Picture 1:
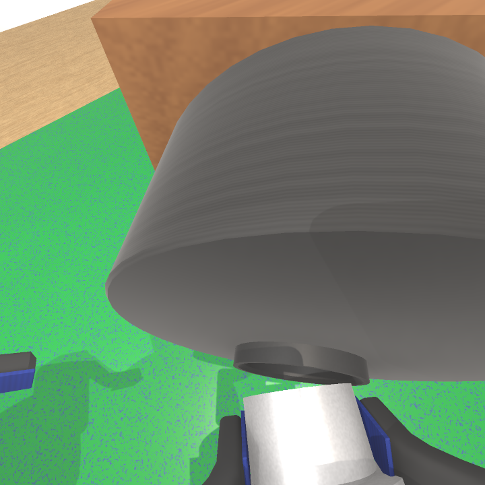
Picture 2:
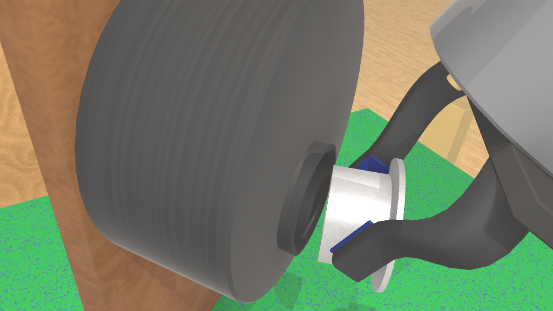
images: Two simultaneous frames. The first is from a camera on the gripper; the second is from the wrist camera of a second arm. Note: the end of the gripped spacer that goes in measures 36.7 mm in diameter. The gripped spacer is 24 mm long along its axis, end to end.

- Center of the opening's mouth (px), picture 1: (297, 375)
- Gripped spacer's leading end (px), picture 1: (296, 391)
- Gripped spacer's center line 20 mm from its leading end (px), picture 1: (311, 468)
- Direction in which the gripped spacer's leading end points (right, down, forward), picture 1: [-0.11, -0.82, 0.56]
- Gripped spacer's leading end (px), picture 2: (325, 212)
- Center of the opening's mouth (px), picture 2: (315, 200)
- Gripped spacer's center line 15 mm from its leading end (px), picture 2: (365, 219)
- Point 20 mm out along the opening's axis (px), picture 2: (366, 218)
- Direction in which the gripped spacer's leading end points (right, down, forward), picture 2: [-0.98, -0.17, 0.12]
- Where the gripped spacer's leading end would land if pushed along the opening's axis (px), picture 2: (314, 208)
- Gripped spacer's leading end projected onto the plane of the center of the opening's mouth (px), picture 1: (296, 376)
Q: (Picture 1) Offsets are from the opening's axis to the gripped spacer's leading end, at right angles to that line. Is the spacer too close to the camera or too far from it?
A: Too far
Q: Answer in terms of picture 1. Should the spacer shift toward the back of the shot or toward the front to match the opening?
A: Toward the front
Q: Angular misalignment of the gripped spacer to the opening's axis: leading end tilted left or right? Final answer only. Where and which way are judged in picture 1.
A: Left
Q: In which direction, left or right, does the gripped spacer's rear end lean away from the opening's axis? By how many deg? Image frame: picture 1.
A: Right, 13.9 degrees
